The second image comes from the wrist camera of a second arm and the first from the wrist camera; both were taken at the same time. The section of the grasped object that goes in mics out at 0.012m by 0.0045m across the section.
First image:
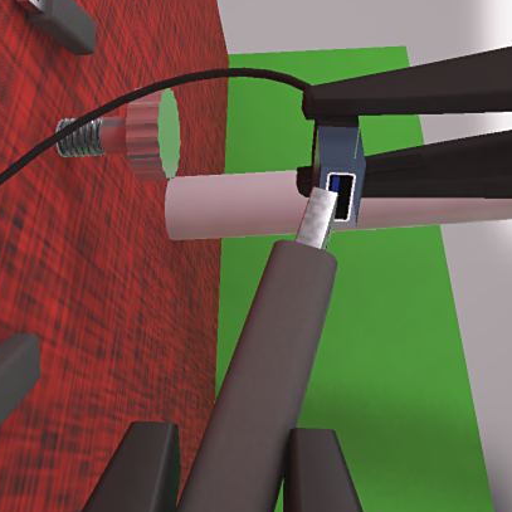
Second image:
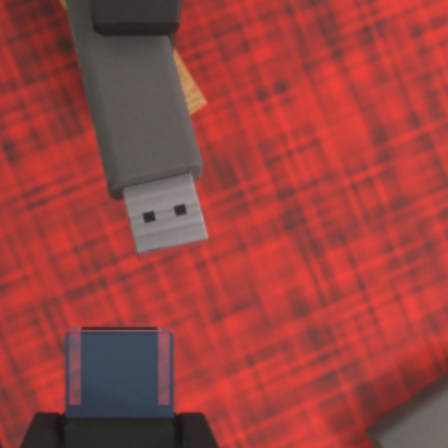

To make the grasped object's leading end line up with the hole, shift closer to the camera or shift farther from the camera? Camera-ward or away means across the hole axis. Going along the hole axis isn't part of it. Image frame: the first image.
farther

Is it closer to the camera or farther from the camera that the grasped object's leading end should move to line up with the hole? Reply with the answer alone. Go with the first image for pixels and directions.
farther

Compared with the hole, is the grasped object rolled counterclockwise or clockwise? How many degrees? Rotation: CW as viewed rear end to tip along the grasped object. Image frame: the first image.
1° clockwise

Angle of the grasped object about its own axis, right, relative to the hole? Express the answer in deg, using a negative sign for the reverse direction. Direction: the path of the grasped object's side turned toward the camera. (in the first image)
1

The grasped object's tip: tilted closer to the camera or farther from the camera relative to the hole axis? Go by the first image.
closer

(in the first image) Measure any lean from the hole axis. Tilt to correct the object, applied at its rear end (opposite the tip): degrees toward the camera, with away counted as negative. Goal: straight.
10°

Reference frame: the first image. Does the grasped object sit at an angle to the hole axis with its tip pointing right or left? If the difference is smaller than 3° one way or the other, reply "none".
right

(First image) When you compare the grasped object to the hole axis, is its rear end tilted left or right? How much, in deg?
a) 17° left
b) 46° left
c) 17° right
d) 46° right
a

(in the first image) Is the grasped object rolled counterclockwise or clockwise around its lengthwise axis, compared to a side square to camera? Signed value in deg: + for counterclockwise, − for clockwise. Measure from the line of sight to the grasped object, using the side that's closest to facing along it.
5

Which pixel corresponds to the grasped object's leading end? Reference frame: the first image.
(323, 208)

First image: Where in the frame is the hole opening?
(338, 197)

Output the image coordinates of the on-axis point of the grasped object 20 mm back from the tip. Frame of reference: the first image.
(289, 316)

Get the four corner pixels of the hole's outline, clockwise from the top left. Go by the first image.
(330, 174), (353, 175), (347, 219), (324, 218)

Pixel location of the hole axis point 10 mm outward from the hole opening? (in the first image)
(342, 234)

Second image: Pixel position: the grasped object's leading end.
(172, 249)

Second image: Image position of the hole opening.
(119, 328)

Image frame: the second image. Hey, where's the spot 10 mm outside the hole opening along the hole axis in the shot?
(119, 266)

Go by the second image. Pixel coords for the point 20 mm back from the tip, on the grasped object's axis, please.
(145, 141)

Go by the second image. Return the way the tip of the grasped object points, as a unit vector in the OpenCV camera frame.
[0.21, 0.93, -0.28]

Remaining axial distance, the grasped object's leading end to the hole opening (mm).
12.7 mm

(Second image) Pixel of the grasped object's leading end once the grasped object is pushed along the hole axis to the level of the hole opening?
(172, 325)

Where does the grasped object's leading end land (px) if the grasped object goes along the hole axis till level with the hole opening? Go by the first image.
(320, 162)
